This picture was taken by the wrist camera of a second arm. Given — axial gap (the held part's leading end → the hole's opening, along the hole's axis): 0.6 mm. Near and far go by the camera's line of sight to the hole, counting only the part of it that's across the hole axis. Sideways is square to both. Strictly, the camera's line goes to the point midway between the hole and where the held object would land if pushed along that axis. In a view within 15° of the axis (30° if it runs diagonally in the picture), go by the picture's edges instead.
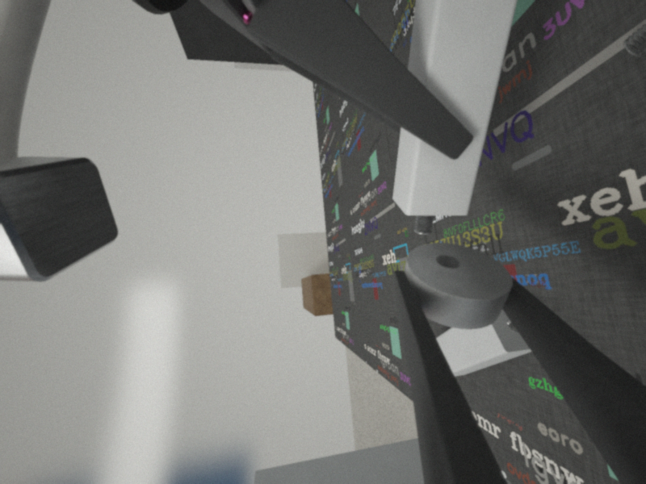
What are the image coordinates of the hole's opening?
[448, 261]
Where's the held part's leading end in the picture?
[422, 231]
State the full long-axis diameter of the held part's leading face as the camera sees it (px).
17 px
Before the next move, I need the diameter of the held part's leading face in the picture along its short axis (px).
6 px
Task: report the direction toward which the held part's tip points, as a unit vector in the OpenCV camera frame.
[0.00, 0.90, 0.43]
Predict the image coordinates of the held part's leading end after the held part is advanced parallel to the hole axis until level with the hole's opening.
[422, 232]
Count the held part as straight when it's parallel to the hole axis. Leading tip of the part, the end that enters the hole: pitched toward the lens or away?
Toward the lens
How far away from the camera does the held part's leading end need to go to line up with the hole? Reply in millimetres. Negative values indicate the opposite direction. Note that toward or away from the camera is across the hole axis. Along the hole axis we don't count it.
-26
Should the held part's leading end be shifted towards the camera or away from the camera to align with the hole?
towards
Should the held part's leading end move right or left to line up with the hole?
right
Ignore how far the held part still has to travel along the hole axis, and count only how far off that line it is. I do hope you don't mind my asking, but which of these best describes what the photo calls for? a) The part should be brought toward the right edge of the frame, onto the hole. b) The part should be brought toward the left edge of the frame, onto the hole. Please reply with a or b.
a
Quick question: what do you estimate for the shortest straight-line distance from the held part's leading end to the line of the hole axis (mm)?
31 mm
